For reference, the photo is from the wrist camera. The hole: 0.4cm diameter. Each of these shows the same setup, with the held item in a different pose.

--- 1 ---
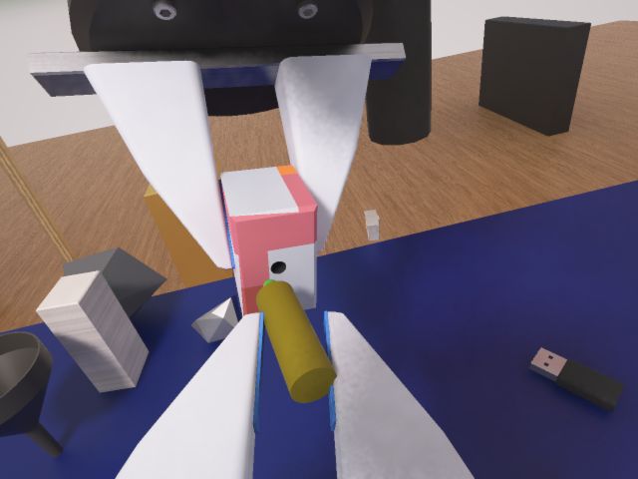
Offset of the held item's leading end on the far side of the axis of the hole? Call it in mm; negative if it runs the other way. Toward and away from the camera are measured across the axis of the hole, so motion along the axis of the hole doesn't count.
+3.0

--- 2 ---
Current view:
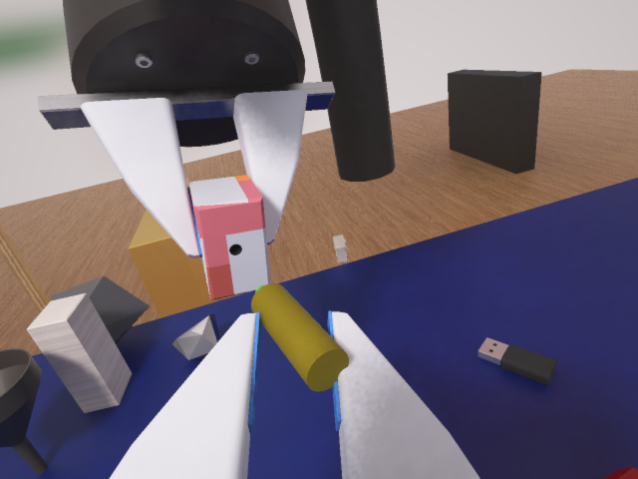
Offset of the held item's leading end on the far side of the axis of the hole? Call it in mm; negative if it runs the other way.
-1.8

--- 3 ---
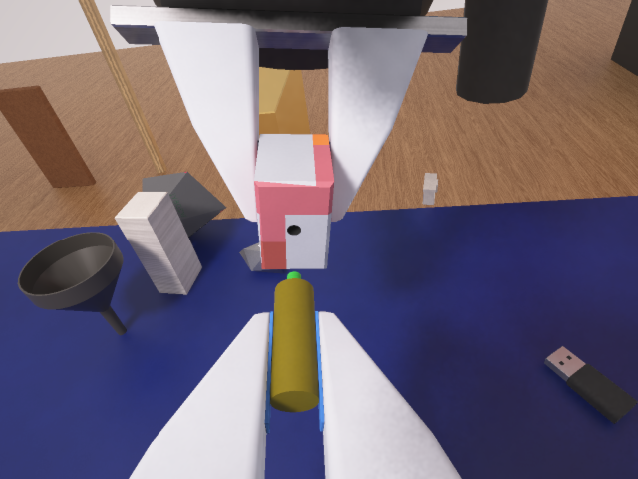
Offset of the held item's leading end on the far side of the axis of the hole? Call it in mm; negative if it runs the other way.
0.0

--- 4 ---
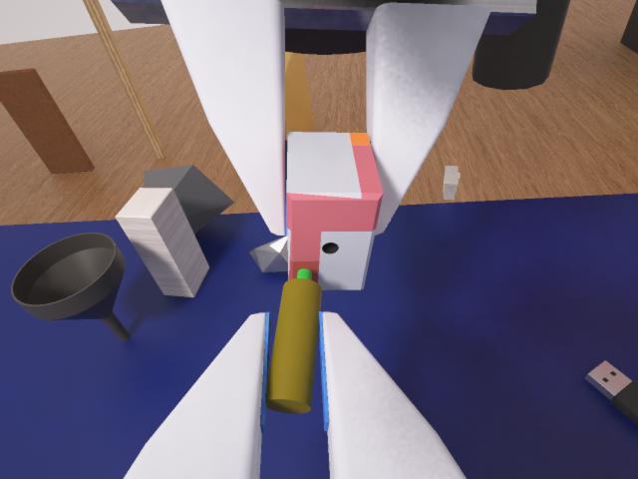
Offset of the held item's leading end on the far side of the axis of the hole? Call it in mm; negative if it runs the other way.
+6.3

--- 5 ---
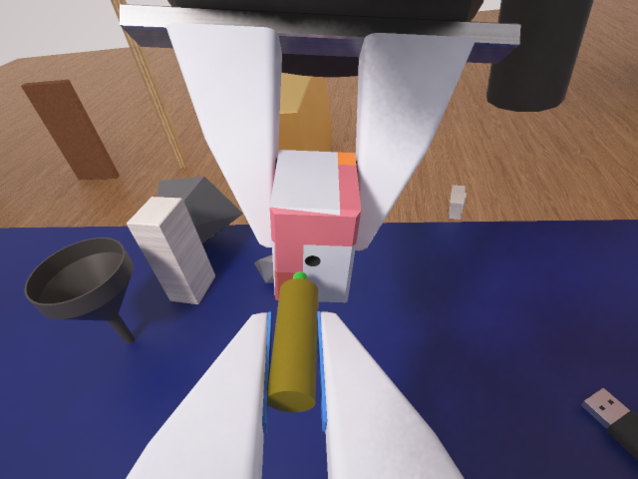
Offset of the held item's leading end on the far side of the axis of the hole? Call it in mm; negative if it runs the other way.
+2.8

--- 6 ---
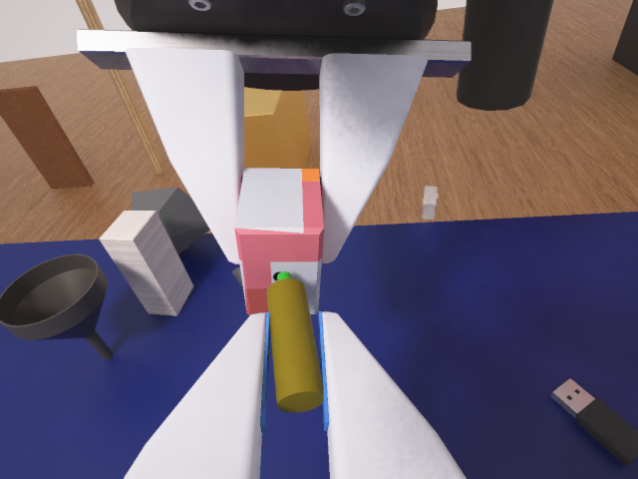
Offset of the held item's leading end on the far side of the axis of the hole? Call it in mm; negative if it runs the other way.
-2.6

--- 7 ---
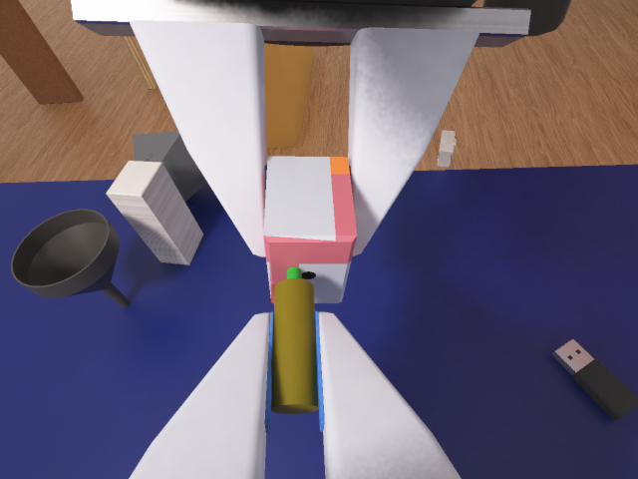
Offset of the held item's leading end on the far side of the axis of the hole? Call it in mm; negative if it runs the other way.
-2.8
